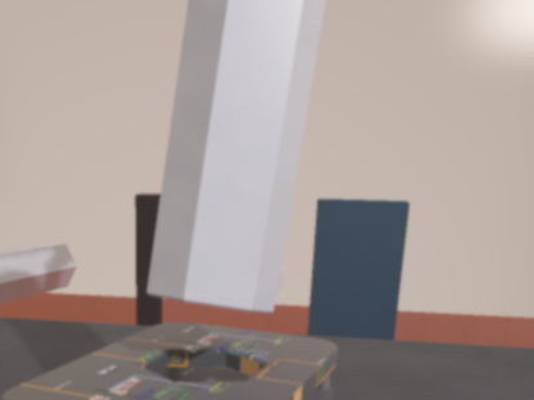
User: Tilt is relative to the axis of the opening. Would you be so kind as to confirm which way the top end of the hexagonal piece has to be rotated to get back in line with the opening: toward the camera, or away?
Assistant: Toward

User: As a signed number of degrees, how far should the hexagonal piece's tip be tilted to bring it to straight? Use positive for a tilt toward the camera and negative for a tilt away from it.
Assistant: -10°

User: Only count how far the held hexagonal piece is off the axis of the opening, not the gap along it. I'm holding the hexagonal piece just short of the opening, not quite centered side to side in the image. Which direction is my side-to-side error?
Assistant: Rightward.

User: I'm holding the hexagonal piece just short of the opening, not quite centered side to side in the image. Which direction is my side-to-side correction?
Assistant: Leftward.

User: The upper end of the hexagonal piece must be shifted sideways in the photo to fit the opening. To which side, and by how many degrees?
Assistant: Left, 7°
